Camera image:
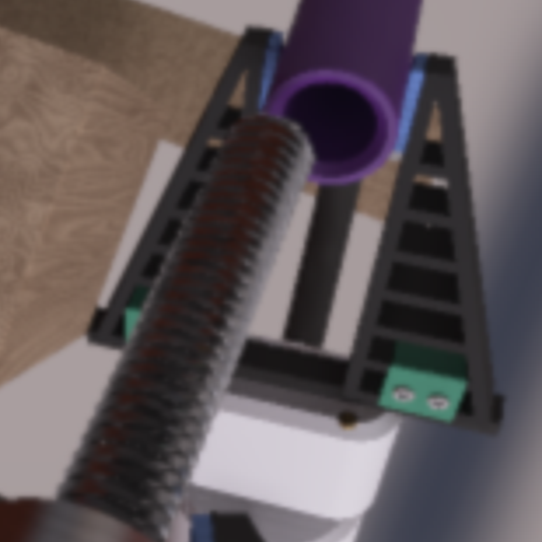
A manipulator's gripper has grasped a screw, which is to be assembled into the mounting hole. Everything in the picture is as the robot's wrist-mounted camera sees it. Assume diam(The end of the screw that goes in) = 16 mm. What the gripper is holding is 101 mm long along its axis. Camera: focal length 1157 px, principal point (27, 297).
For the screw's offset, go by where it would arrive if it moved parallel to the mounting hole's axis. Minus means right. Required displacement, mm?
-9 mm

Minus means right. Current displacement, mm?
9 mm

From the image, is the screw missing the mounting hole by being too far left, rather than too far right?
Yes

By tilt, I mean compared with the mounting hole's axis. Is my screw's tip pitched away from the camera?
No.

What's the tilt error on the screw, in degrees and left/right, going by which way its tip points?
4° right

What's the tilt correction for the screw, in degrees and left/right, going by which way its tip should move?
4° left
